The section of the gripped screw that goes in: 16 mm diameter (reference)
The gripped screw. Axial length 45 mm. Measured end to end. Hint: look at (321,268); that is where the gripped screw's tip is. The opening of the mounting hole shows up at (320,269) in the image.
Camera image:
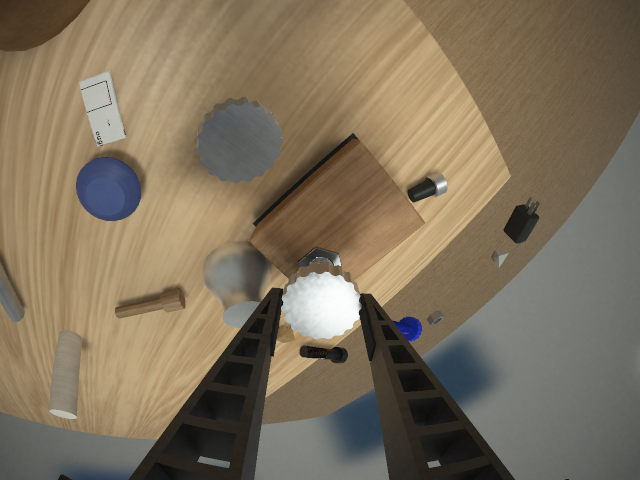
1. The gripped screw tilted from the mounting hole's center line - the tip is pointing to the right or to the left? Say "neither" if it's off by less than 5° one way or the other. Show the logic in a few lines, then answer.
Tip at (321,268)
30 mm back along its center line: (321,292)
If it were straight, that would be at (322,294)
The difference has a component of 0.8 px to the left
At about 1.93 px/mm, that's 0.8 / 1.93 = 0.4 mm
Its tail end leans asin(0.4 / 30) = 1° that way, so its tip points to the right
=> neither
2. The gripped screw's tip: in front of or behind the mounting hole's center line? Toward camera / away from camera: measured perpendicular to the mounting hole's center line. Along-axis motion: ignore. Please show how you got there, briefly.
Tip at (321,268), mounting hole at (320,269)
Gap along the axis ≈ 2.0 mm
Pushed straight in, it lands at (321,267)
Its miss has a component of 2.6 px toward the viewer
Scale that way ≈ 1.43 px/mm
Offset = 2.6 / 1.43 = 1.8 mm
=> In front
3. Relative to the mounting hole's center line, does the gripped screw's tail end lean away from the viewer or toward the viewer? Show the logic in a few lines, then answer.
If it were straight, the gripped screw would be seen about 27° from end-on
It's seen about 25° from end-on
Its tail end leans 27 - 25 = 2° toward the viewer, so its tip points away from the viewer
=> Toward
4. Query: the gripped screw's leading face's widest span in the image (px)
24 px
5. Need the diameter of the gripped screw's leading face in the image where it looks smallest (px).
21 px
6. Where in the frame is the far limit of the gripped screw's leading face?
(321,279)
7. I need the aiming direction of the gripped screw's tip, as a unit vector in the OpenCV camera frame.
[0.00, -0.33, 0.95]
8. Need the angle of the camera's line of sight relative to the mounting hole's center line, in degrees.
28°
